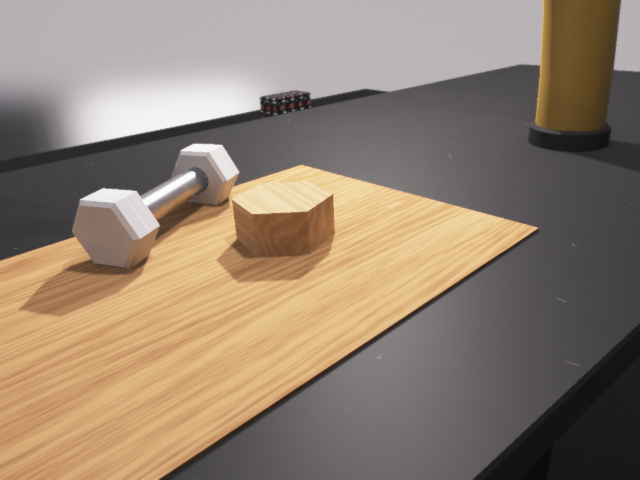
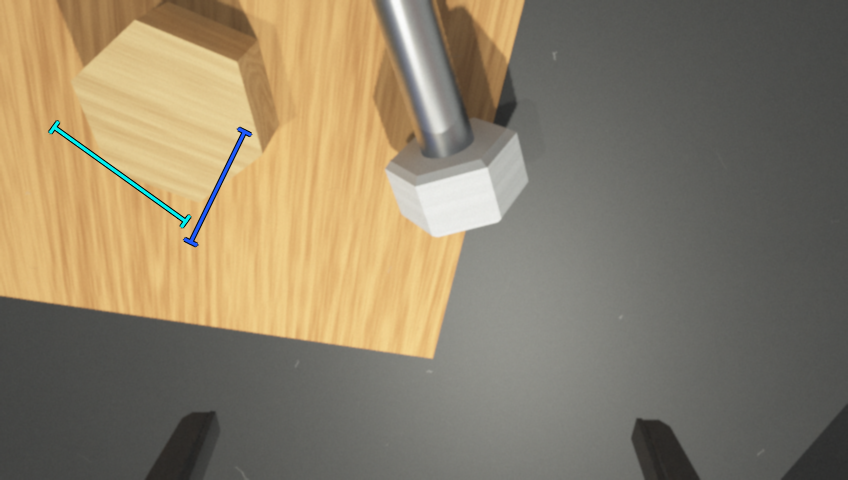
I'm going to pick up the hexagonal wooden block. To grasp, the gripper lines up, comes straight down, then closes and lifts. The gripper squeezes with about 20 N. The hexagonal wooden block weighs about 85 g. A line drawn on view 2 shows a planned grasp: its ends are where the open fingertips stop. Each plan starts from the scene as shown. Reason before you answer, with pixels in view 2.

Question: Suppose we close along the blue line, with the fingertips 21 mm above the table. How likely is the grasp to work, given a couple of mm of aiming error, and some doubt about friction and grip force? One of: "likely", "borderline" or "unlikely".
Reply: Open fingertips: (190, 242) and (244, 131)
Way in: a finger hits the hexagonal wooden block at (241, 145).
Answer: unlikely

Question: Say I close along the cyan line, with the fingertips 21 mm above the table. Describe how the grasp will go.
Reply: Open fingertips: (54, 127) and (185, 221)
Way in: clear.
Between the pads: nothing. They close 6 mm to the side of it.
Answer: The fingers miss it, and close on air.
